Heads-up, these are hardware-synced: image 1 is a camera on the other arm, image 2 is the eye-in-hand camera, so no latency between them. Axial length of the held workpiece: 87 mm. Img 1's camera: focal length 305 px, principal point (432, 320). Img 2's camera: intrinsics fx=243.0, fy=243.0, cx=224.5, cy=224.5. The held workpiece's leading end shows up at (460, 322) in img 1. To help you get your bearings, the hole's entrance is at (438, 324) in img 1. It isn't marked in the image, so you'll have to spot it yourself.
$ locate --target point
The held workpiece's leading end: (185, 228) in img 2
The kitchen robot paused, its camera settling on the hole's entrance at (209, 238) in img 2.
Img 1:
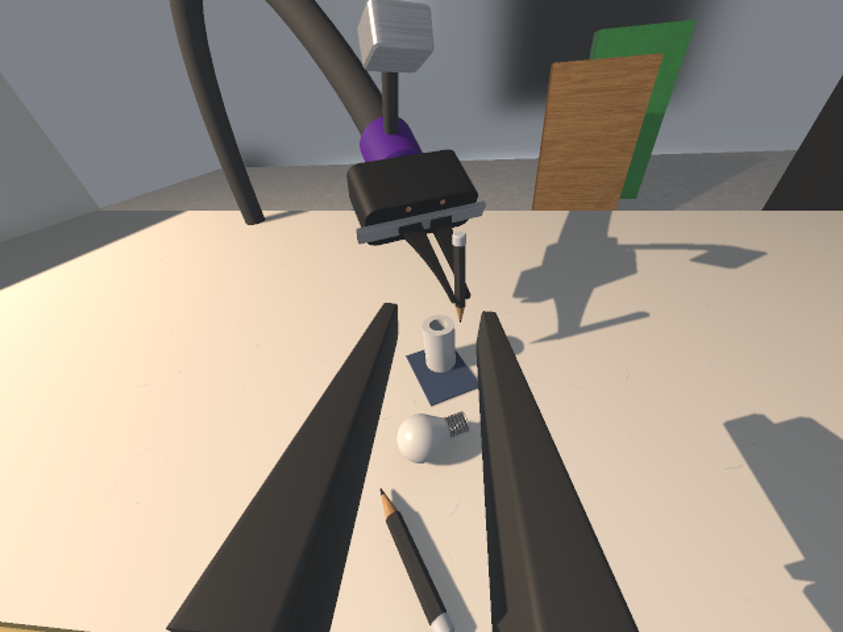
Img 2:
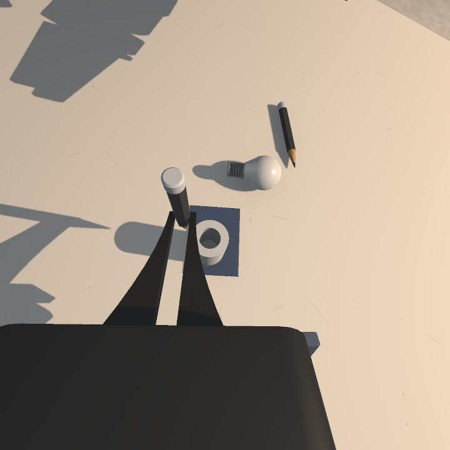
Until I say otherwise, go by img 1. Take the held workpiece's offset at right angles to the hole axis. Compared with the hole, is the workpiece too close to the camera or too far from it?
Too far
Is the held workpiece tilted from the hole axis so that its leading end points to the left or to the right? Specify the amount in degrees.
0°
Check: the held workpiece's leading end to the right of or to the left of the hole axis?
right
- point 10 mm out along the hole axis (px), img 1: (437, 316)
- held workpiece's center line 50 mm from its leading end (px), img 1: (459, 276)
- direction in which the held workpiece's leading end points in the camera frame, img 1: [0.07, 0.78, 0.62]
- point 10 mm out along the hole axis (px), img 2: (210, 235)
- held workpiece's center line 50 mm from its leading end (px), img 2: (180, 205)
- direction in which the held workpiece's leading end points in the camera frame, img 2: [-0.08, 0.29, 0.95]
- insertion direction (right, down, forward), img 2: [-0.08, 0.29, 0.95]
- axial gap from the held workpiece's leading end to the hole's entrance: 0.1 mm
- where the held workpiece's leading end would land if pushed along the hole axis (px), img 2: (185, 228)
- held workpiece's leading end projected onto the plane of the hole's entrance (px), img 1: (460, 322)
